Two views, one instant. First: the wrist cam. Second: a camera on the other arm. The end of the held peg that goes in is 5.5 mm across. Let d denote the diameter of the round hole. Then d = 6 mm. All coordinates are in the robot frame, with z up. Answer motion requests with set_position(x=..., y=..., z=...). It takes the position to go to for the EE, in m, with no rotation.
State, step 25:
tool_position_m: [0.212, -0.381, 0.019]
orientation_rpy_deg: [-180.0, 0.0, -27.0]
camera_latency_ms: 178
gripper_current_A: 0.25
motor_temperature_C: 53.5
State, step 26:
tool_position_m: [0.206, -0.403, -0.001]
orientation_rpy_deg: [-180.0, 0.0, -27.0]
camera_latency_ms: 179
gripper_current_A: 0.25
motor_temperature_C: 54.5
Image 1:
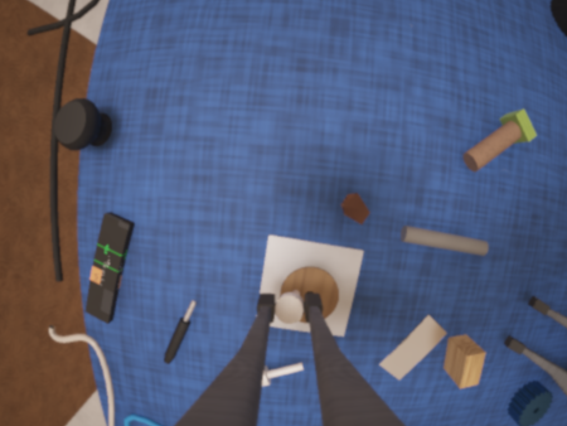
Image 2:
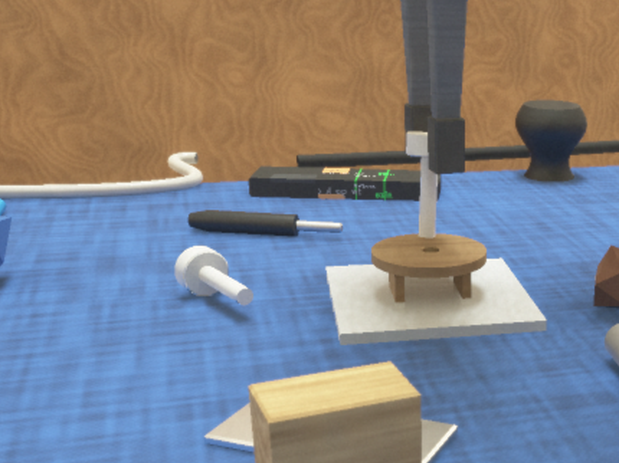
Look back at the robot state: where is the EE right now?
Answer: [0.206, -0.403, -0.001]
